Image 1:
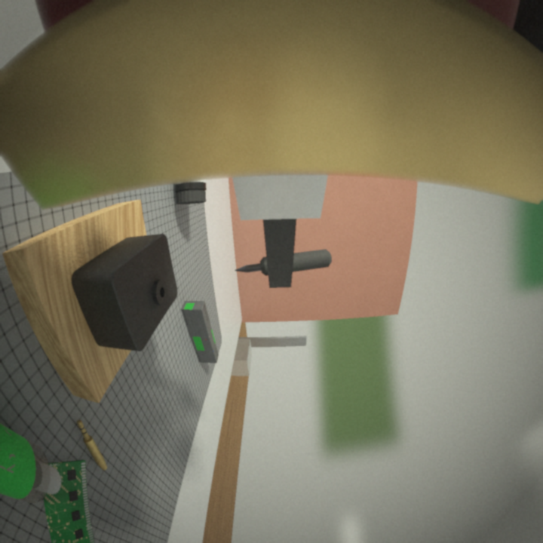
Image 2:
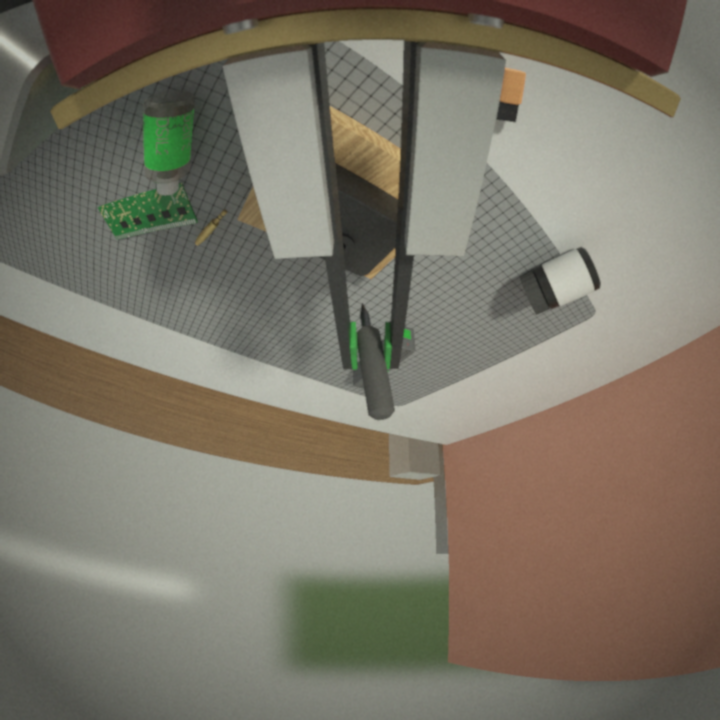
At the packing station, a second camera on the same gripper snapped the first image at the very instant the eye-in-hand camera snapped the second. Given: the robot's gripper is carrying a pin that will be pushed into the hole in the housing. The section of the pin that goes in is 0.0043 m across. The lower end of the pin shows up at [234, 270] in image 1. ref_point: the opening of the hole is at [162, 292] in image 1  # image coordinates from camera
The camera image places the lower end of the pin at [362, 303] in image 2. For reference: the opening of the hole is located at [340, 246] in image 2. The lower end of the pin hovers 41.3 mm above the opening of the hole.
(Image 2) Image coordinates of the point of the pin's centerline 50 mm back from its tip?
[381, 410]
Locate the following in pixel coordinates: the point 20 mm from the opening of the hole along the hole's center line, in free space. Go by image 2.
[338, 272]
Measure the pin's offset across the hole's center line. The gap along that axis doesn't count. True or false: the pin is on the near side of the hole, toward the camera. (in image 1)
False
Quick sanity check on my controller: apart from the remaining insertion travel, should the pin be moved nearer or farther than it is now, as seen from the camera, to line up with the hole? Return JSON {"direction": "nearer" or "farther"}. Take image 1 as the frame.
{"direction": "nearer"}
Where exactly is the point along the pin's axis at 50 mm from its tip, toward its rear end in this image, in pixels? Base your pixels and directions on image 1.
[324, 258]
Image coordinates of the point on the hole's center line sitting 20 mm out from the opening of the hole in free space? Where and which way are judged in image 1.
[195, 292]
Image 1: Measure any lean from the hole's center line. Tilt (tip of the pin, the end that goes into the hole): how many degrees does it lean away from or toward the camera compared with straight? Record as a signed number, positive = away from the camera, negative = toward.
-6°
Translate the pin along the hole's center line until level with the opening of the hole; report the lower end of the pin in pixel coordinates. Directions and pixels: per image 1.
[165, 272]
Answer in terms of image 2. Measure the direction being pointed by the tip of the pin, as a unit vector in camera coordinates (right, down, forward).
[-0.14, -0.88, 0.46]
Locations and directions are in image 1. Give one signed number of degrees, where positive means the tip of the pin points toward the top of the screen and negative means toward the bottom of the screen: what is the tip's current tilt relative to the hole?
-6
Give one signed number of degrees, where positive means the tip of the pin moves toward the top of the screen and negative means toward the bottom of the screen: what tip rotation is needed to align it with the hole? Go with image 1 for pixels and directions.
6
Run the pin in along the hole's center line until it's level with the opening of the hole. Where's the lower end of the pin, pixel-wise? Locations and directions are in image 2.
[362, 243]
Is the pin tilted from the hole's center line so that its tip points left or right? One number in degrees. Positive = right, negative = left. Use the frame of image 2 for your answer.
-8
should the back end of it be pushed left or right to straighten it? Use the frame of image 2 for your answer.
left
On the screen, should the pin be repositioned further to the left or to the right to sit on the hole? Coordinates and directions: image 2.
It should be repositioned further to the left.
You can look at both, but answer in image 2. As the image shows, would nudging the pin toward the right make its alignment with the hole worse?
Yes
